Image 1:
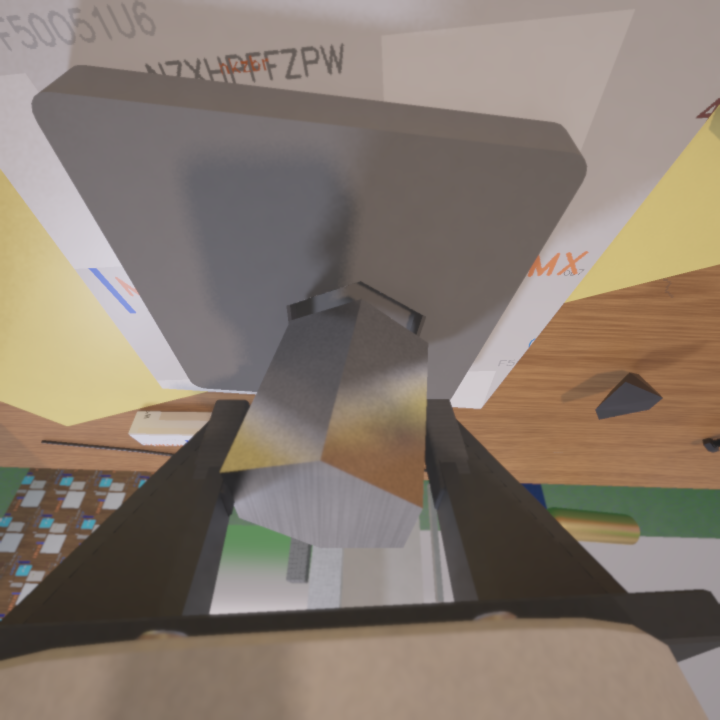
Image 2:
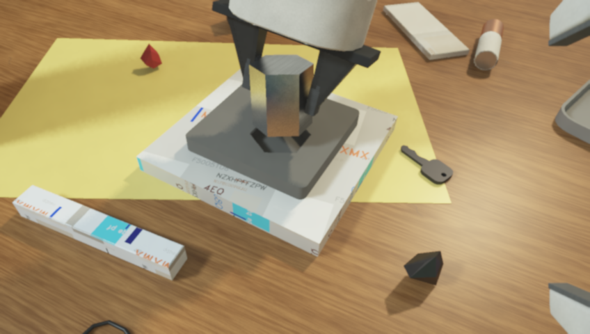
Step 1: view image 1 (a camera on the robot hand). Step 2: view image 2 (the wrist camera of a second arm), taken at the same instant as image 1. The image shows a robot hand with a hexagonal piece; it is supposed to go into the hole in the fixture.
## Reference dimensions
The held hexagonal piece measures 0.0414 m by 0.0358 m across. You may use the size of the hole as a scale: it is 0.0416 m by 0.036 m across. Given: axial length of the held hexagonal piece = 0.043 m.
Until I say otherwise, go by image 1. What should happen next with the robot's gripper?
Swing the hexagonal piece's back end 8 degrees to the right and 10 degrees away from the viewer, pivoting on its leading end. Move the hexagonal piece 0.8 mm to the left and 1.1 mm away from the viewer. Then slide it straight in.
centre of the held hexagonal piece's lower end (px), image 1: (356, 360)
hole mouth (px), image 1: (354, 336)
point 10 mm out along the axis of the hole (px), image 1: (353, 364)
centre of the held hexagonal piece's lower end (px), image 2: (282, 123)
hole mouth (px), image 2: (280, 134)
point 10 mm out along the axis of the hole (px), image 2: (280, 123)
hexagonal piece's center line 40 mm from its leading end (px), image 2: (281, 68)
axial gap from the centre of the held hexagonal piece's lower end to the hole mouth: 9.2 mm
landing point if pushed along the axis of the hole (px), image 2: (282, 133)
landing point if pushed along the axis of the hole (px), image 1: (357, 334)
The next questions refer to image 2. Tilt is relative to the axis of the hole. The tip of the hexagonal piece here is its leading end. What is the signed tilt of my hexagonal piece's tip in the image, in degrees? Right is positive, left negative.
2°
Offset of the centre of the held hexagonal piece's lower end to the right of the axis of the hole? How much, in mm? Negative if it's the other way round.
+1.2
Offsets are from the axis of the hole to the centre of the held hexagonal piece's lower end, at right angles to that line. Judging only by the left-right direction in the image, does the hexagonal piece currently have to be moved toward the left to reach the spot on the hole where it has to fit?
Yes
